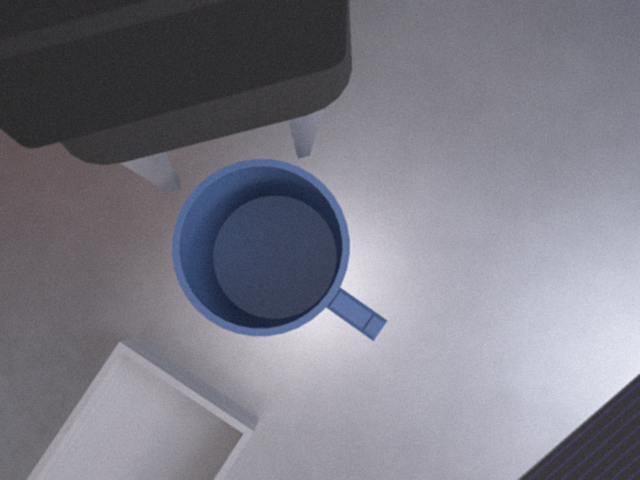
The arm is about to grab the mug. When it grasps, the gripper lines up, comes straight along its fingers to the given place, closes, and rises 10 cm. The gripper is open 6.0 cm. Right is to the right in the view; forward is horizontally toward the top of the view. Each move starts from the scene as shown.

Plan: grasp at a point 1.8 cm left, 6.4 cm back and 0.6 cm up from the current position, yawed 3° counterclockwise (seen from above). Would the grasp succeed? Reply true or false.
true

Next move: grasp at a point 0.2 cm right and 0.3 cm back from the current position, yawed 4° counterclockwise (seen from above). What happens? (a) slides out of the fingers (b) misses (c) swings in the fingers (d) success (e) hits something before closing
a

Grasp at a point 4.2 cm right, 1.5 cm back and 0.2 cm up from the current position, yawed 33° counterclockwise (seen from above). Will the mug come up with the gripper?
Yes.

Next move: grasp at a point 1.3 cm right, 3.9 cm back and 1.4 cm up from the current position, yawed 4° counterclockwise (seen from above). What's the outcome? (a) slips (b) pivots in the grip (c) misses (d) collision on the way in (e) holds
d

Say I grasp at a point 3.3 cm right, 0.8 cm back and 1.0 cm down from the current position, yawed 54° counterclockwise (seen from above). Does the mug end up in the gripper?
Yes.

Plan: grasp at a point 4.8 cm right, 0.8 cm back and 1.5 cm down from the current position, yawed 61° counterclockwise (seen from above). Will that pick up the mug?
Yes.

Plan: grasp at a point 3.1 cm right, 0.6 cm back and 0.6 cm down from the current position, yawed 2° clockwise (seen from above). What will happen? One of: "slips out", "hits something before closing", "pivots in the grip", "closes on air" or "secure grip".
hits something before closing
